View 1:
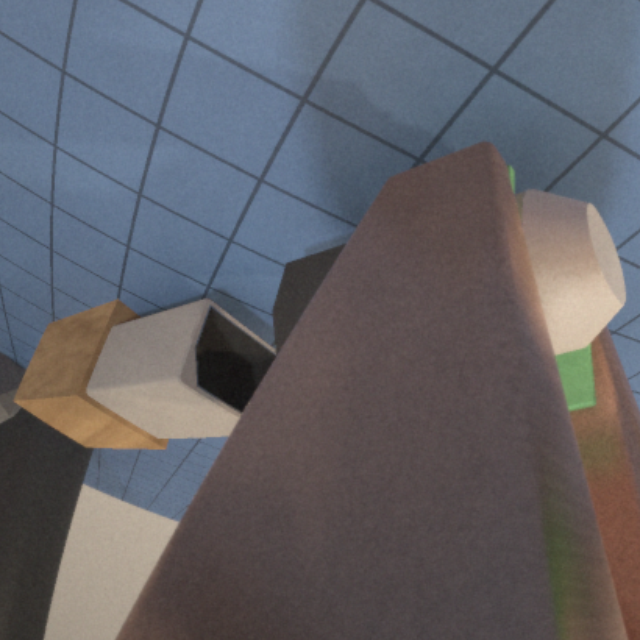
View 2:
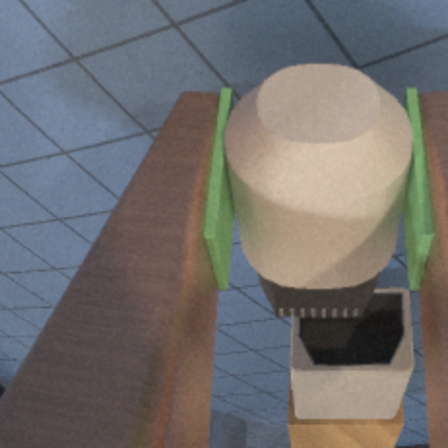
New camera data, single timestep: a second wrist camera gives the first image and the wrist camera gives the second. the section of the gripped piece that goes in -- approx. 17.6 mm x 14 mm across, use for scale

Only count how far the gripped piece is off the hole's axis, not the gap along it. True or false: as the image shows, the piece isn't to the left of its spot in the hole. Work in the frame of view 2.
False
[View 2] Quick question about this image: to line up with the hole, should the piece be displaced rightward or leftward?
It should be displaced rightward.
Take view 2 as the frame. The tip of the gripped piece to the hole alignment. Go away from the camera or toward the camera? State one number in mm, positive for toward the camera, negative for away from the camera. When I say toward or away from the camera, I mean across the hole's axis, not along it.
-1
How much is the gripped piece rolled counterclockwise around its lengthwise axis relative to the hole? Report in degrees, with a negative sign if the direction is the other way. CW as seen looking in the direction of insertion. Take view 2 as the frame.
+1
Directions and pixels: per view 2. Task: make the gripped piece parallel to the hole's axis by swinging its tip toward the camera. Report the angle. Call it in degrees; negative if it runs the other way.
+1
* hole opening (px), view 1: (235, 367)
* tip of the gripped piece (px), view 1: (313, 333)
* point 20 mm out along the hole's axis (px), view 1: (316, 351)
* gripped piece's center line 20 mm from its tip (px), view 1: (427, 306)
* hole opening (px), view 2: (351, 328)
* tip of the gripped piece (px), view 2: (318, 277)
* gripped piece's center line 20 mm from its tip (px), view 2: (318, 215)
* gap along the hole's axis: 25 mm
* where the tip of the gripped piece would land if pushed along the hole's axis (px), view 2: (318, 334)
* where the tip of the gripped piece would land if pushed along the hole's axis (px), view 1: (210, 356)
